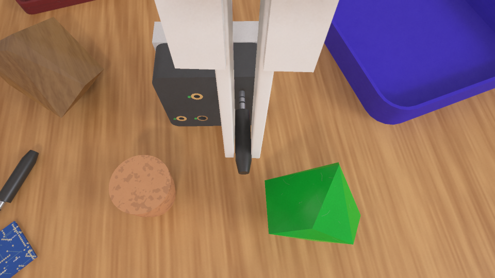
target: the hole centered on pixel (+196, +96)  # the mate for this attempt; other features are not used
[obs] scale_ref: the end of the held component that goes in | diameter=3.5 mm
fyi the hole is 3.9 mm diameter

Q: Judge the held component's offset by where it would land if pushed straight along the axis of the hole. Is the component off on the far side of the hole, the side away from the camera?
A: No
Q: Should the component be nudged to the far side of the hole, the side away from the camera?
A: Yes
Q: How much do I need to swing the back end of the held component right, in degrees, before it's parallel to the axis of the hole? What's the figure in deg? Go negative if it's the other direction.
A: 0
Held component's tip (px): [241, 91]
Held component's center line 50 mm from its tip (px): [243, 172]
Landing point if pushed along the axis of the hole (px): [241, 87]
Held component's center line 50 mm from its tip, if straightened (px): [243, 172]
